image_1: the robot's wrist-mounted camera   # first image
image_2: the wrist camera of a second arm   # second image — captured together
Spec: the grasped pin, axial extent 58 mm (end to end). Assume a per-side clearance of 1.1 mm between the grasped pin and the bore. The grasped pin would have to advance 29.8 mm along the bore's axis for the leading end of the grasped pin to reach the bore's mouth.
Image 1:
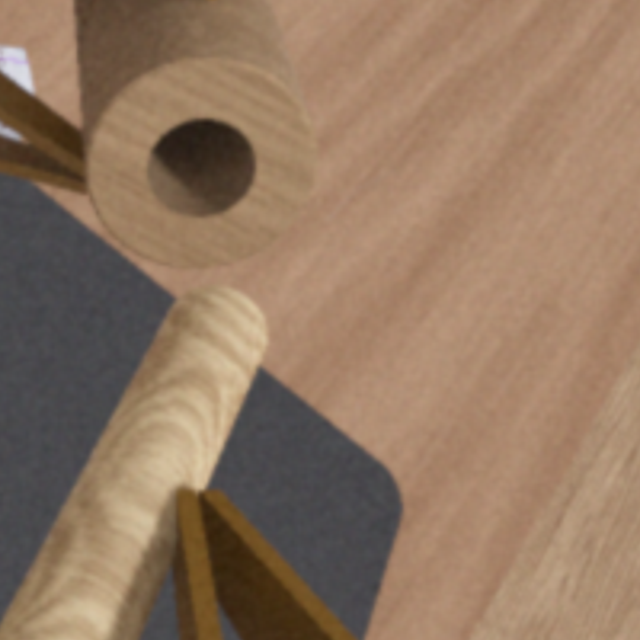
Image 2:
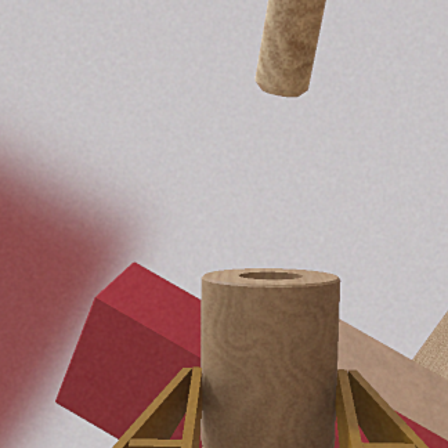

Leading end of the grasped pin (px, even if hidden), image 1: (220, 323)
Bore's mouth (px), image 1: (201, 168)
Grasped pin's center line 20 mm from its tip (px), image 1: (160, 446)
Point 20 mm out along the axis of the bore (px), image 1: (220, 262)
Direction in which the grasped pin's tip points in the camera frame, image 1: [0.35, -0.49, 0.80]
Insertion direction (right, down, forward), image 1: [0.03, -0.52, 0.85]
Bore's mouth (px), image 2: (270, 275)
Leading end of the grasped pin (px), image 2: (280, 92)
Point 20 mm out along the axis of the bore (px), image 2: (272, 154)
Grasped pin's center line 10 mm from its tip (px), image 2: (292, 27)
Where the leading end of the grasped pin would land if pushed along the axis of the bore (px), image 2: (276, 276)
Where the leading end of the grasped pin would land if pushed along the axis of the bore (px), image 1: (192, 174)
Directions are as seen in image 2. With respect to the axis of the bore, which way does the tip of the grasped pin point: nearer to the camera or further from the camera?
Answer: Further
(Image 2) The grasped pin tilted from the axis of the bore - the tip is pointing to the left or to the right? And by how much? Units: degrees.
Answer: Left, 10°
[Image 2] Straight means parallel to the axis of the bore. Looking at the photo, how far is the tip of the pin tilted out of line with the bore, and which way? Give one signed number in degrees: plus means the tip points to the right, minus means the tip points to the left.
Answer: -10°
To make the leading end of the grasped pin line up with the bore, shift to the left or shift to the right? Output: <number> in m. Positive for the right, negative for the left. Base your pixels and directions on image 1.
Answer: 0.0010
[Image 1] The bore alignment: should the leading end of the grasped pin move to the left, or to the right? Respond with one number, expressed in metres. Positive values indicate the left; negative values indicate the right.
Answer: -0.0010
